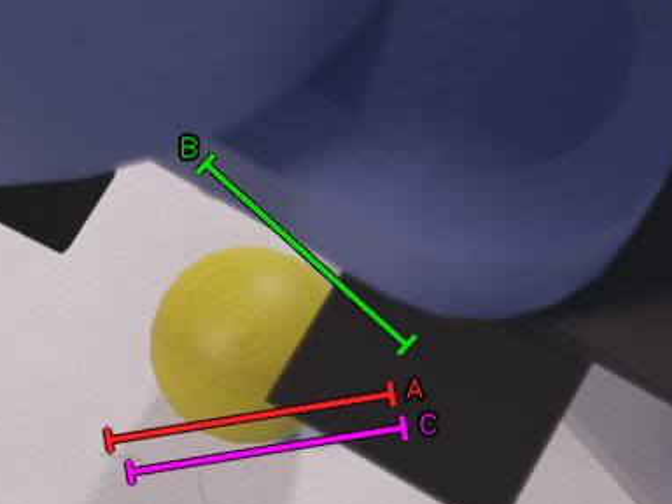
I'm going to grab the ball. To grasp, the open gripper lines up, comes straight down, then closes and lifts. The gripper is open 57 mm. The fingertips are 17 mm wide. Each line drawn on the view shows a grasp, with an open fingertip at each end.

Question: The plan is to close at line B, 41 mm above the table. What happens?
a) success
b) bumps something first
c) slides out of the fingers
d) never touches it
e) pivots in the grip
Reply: d
